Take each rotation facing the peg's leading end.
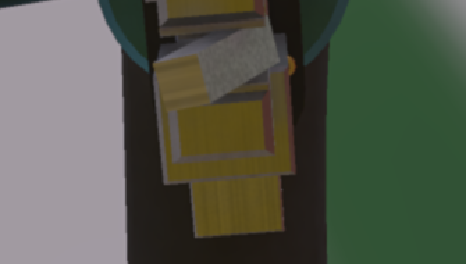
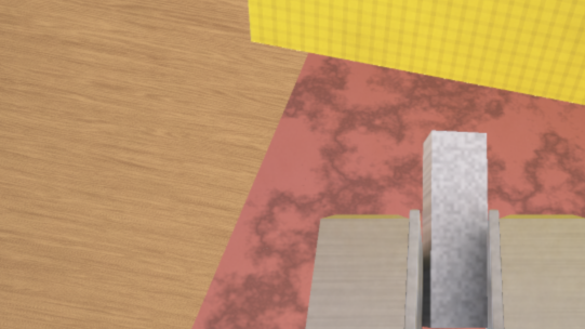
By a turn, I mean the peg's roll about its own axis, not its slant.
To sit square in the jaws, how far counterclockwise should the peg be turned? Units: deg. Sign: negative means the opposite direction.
-11

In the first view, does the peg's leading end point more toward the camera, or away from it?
toward
